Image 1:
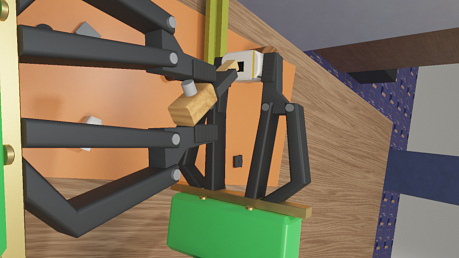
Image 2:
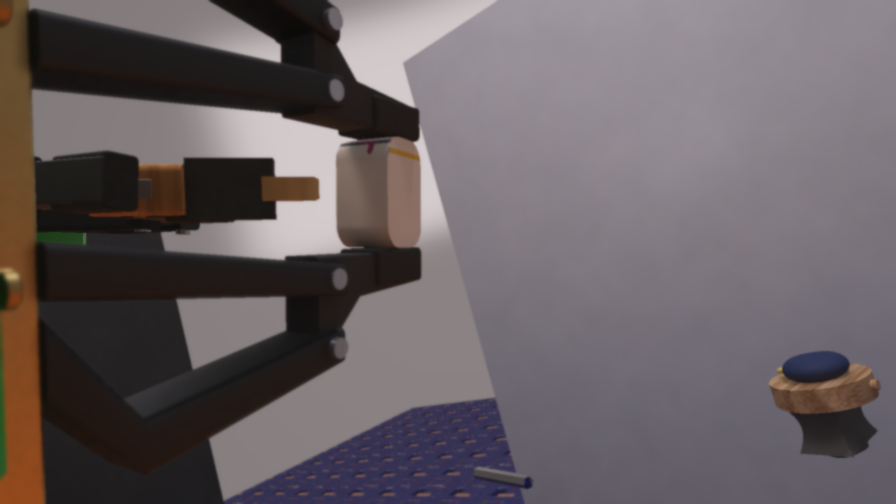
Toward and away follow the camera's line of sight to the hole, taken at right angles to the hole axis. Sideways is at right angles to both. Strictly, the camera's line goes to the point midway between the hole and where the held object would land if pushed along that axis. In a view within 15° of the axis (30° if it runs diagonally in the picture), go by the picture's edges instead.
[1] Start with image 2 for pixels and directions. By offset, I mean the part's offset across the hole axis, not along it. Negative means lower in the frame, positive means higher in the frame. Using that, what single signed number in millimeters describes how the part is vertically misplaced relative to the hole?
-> +2.0 mm
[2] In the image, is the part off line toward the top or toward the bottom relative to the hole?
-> Toward the top
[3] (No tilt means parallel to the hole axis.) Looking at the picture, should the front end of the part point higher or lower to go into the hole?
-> higher
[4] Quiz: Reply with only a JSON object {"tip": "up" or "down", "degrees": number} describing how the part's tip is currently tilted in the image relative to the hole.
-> {"tip": "down", "degrees": 2}
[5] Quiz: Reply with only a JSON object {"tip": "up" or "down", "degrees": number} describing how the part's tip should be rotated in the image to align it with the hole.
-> {"tip": "up", "degrees": 2}
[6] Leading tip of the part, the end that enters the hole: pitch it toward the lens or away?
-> Toward the lens
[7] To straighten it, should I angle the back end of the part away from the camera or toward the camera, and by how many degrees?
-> Away from the camera, 35 degrees
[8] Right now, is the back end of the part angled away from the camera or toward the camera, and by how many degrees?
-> Toward the camera, 35 degrees
